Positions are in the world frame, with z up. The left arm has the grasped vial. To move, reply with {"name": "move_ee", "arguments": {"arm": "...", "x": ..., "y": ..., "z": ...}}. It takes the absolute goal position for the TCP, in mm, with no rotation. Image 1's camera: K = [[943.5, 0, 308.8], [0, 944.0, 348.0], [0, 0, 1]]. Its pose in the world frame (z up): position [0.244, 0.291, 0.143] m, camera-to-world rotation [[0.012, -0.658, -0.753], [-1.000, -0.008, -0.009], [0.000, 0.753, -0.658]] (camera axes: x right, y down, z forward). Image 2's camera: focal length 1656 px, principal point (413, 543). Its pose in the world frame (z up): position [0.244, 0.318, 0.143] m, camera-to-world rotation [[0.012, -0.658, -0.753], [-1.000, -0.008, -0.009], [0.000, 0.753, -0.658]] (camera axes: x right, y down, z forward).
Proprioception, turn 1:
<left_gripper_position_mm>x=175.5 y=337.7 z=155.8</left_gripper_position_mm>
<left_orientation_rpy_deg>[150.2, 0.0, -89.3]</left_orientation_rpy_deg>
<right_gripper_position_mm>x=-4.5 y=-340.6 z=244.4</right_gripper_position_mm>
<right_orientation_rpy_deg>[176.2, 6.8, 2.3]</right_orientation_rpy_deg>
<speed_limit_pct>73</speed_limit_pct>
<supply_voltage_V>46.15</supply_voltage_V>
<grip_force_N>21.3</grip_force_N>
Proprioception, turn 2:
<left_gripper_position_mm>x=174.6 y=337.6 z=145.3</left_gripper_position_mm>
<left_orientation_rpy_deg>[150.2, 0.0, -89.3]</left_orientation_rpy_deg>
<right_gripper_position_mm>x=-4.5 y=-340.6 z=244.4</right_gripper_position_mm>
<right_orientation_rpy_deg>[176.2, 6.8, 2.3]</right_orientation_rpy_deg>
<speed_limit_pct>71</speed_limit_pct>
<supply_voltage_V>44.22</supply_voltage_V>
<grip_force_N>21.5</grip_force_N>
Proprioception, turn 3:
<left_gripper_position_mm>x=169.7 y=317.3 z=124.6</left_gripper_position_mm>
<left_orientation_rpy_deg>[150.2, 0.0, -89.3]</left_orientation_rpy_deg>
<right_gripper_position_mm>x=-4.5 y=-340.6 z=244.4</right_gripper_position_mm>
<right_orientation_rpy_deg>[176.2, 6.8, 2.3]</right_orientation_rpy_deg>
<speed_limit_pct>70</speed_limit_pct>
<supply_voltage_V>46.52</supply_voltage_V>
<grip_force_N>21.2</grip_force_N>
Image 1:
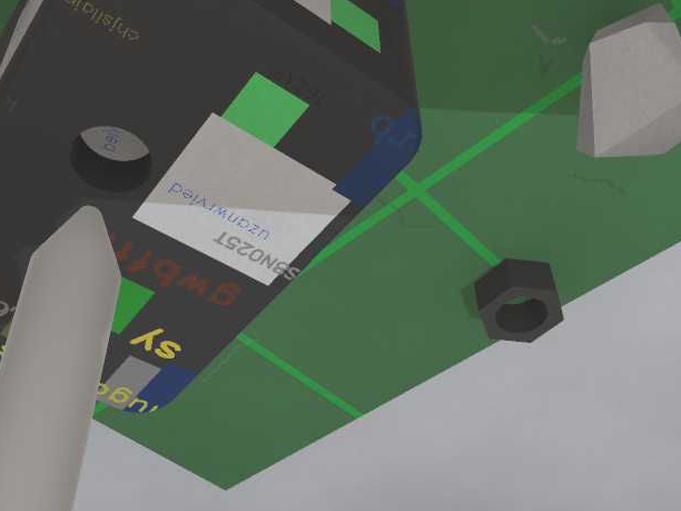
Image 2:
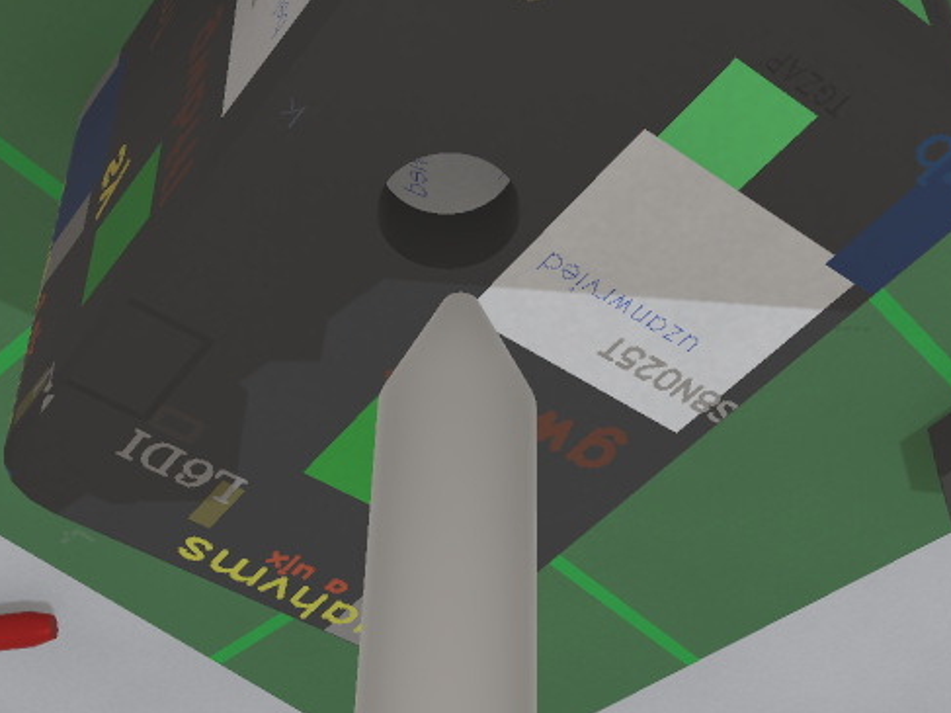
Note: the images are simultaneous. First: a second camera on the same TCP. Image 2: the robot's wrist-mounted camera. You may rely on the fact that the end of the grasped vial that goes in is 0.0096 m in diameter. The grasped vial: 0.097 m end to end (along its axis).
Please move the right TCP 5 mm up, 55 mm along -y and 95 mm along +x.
{"name": "move_ee", "arguments": {"arm": "right", "x": 90.5, "y": -395.6, "z": 249.4}}
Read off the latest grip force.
21.2 N
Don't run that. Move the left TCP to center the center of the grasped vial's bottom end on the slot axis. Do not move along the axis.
{"name": "move_ee", "arguments": {"arm": "left", "x": 165.3, "y": 317.8, "z": 124.6}}
